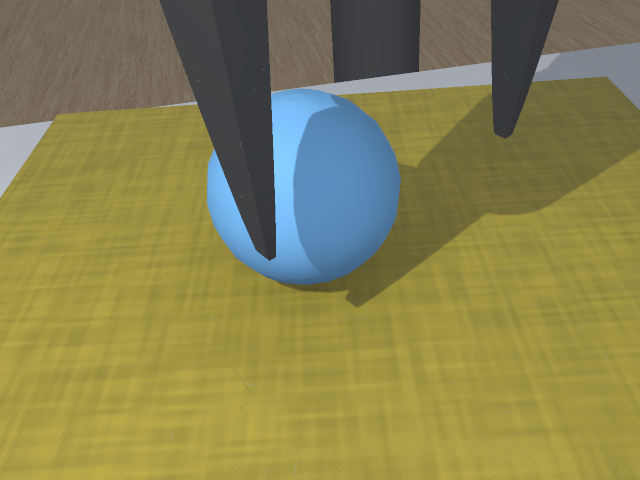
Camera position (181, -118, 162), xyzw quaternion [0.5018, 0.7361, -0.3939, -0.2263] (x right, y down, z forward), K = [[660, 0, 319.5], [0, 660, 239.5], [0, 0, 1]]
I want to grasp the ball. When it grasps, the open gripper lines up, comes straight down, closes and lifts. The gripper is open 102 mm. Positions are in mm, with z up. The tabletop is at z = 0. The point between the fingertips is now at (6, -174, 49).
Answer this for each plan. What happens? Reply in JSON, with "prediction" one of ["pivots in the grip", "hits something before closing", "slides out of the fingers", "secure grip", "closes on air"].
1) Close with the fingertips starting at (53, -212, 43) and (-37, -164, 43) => {"prediction": "slides out of the fingers"}
